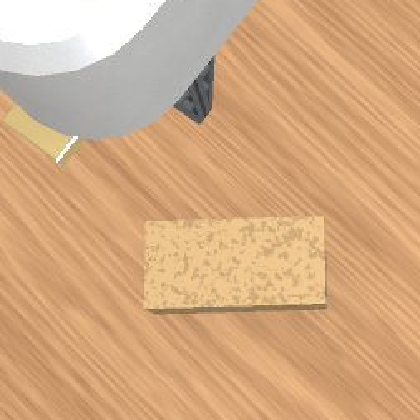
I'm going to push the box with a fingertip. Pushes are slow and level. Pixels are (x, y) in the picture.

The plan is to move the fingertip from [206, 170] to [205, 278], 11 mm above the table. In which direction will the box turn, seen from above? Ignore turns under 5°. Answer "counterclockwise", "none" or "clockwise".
counterclockwise
